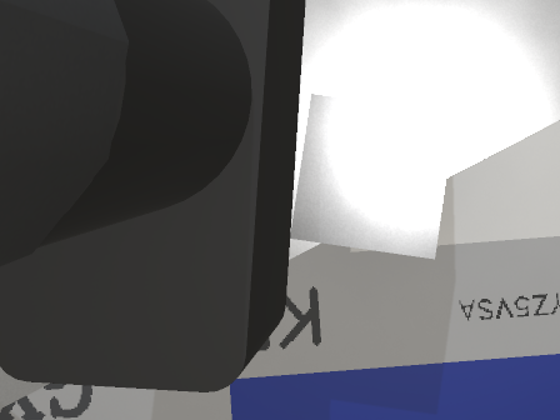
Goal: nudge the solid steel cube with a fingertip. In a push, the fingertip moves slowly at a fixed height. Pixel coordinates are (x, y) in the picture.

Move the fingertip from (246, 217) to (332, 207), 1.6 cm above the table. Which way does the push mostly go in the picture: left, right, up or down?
right

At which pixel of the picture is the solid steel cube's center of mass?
(378, 171)

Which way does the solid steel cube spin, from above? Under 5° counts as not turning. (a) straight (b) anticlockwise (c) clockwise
b
